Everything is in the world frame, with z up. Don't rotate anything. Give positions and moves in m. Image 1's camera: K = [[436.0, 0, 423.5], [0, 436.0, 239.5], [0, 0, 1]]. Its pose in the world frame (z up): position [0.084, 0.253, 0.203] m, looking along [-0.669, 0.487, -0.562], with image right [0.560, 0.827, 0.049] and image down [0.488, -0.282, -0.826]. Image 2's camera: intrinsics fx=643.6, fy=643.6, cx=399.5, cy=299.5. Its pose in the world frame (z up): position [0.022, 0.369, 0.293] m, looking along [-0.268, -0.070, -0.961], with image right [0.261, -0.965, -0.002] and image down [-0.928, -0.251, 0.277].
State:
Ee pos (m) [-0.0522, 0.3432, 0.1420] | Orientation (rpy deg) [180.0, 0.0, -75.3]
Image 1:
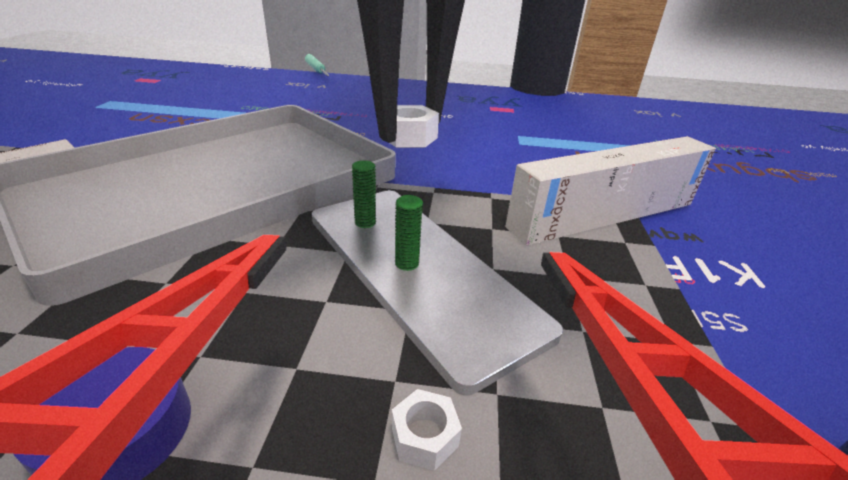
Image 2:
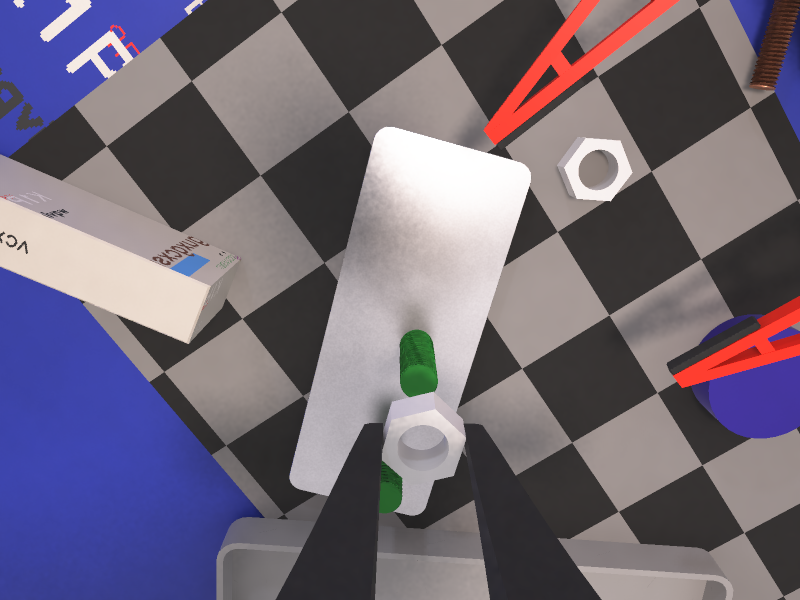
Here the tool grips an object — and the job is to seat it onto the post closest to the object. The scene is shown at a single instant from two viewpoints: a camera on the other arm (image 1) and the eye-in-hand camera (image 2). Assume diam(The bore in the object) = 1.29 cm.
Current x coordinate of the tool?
-0.0522

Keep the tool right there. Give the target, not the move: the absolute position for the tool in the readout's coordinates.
[-0.0522, 0.3432, 0.1420]
